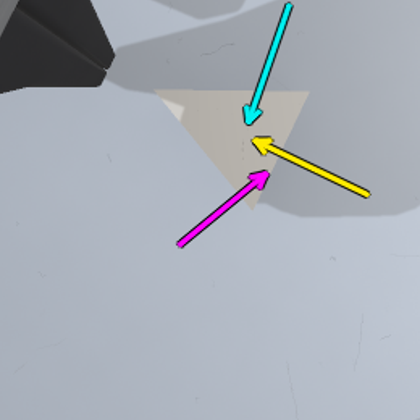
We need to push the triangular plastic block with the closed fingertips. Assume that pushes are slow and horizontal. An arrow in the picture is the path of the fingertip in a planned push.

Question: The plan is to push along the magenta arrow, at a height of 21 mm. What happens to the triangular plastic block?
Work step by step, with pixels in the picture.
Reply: The push goes from (180, 244) to (265, 174).
In the picture, it goes mostly right.
The center of mass is at (237, 132).
The push's line passes below the center of mass.
Pushing right, below the center of mass, turns it counterclockwise.
Answer: It slides, and turns counterclockwise by about 35° (seen from above).
